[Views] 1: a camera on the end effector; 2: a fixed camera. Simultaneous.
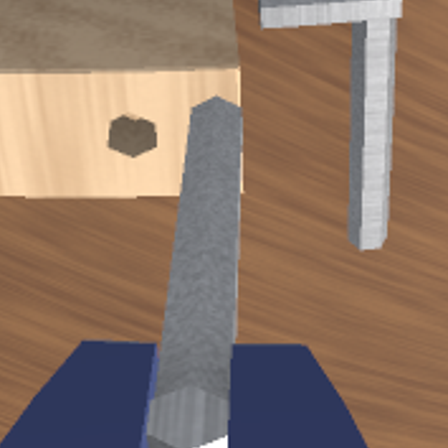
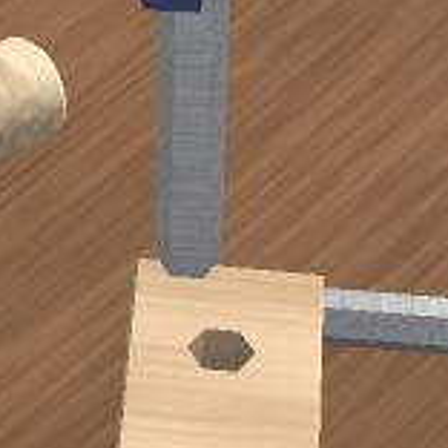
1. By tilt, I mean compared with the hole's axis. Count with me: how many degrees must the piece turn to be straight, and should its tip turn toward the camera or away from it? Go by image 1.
3 degrees, toward the camera.
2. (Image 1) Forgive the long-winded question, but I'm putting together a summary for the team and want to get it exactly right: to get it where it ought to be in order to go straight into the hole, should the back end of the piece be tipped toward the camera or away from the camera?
Away
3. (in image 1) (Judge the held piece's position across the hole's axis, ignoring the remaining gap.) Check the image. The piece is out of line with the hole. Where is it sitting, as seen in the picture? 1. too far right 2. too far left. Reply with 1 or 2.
1
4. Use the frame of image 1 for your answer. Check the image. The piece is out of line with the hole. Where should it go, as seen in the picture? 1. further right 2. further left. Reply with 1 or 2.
2
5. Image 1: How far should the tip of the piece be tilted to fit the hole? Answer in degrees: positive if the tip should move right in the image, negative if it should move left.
-5°
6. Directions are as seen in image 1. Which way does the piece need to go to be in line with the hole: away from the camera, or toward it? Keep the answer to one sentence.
It needs to go away from the camera.
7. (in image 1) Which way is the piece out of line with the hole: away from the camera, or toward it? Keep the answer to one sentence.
It is out of line toward the camera.
